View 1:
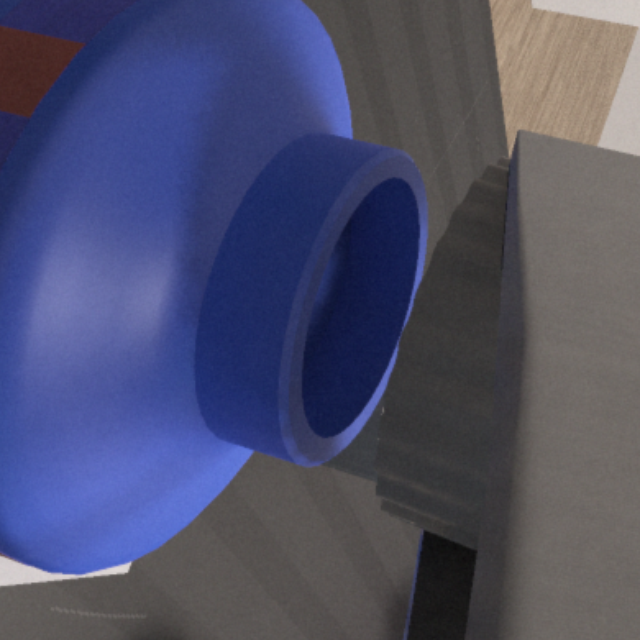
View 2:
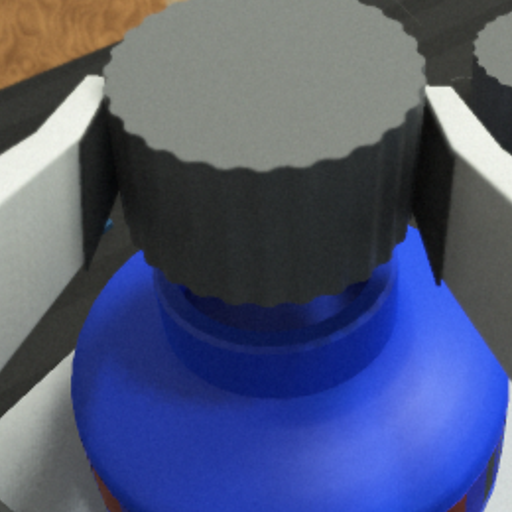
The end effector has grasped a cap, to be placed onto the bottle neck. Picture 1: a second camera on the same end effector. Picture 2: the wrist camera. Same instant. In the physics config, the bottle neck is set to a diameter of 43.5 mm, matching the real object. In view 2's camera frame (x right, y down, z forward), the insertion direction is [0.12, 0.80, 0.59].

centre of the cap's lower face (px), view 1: [459, 329]
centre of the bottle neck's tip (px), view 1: [367, 304]
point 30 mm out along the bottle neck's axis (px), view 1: [576, 360]
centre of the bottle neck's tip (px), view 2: [272, 252]
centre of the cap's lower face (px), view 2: [266, 195]
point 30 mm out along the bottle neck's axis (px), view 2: [257, 117]
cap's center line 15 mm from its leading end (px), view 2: [264, 126]
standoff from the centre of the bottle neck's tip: 13.7 mm
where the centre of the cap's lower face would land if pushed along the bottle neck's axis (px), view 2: [272, 253]
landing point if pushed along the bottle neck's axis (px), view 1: [366, 305]

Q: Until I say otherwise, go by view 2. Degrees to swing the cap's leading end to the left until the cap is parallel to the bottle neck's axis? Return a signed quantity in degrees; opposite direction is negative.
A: -3

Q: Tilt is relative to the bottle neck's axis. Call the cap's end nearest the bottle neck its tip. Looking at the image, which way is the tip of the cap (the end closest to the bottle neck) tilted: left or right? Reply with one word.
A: left

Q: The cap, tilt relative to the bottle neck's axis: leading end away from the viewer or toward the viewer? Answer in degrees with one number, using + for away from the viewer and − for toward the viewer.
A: 2

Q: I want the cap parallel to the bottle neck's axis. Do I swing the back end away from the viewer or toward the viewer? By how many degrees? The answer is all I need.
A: 2 degrees away

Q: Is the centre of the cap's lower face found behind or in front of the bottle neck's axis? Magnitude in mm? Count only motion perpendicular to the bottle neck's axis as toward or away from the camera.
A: 0.2 mm in front
